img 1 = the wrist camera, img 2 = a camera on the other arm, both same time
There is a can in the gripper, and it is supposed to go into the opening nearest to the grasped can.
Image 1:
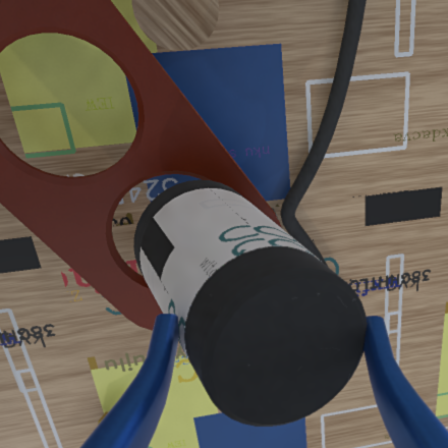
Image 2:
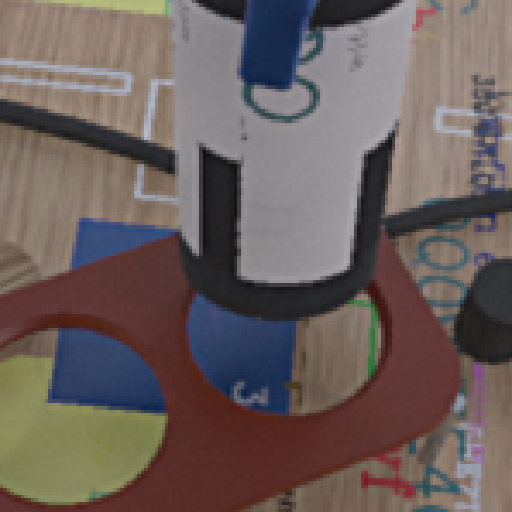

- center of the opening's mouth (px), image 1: (177,235)
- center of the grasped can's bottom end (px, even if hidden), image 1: (197,240)
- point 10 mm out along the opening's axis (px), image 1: (177,247)
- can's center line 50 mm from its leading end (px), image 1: (244,297)
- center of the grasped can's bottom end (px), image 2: (277,259)
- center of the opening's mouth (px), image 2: (286,324)
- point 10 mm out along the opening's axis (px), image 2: (290,300)
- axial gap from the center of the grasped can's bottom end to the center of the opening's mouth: 14.9 mm
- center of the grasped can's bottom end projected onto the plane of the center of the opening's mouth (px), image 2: (271,296)
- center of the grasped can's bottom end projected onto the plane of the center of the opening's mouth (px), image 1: (195,223)

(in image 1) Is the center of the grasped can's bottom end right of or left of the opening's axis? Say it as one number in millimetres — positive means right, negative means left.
7.1

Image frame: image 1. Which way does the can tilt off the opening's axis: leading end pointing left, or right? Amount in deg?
left, 13°

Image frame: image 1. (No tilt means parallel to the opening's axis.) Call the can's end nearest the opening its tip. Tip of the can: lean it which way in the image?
Right

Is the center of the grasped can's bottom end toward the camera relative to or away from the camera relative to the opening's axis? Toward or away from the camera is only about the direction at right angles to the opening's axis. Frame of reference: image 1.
toward

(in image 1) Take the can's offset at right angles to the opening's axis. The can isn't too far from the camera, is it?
No, it isn't.

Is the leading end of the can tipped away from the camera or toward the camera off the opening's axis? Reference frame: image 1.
away

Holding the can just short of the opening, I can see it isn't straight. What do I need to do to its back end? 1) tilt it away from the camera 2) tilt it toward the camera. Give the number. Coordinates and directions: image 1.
1

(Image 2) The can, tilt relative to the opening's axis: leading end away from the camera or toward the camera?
toward
